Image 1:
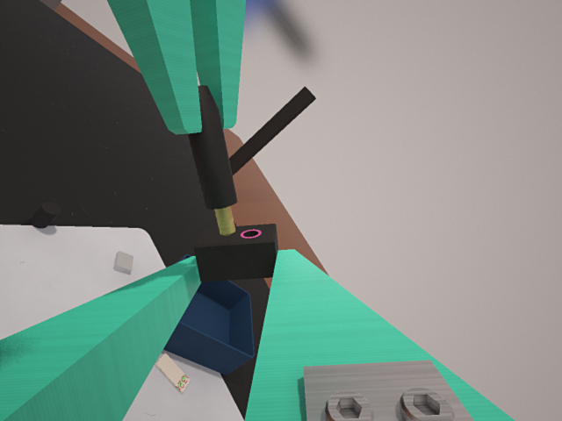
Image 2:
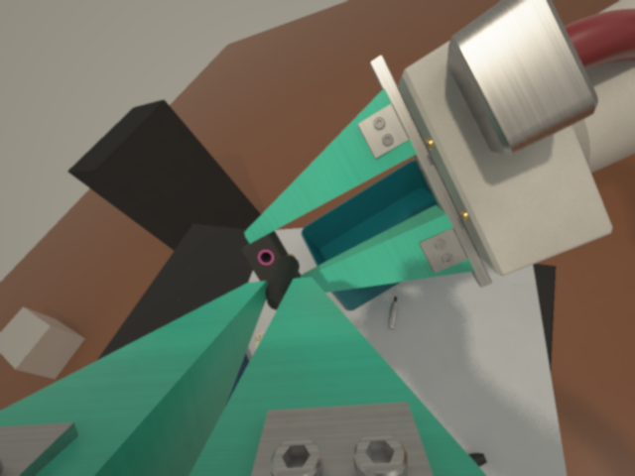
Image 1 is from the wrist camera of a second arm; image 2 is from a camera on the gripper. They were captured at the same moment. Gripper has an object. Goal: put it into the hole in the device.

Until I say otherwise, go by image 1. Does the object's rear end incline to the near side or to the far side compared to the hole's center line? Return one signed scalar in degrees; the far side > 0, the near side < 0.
+1.6

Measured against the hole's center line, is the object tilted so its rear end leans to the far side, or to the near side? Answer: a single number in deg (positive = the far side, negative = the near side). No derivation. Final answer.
+1.6

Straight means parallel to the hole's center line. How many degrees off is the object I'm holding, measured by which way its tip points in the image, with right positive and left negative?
3.3°

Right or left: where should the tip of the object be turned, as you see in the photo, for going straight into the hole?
left

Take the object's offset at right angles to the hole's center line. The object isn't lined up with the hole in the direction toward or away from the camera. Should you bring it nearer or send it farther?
Farther

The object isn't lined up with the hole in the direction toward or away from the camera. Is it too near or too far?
Too near

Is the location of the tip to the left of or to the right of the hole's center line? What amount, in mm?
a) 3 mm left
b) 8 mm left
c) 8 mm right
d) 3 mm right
b

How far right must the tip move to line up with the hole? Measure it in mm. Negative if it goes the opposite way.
+8
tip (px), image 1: (228, 233)
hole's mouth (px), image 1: (250, 233)
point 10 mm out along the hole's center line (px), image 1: (247, 210)
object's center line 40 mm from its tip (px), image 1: (201, 114)
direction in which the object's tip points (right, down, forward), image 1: [0.14, 0.94, 0.31]
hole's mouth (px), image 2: (265, 257)
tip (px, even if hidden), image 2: (290, 258)
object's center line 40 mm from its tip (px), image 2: (279, 292)
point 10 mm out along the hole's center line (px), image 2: (261, 262)
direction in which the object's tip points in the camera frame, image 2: [0.02, -0.26, 0.97]
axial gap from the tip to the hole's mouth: 6 mm
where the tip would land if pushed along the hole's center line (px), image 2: (291, 255)
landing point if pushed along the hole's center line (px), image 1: (230, 249)

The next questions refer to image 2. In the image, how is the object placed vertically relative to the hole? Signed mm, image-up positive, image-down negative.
+1 mm

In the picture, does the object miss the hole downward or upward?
It misses upward in the picture.
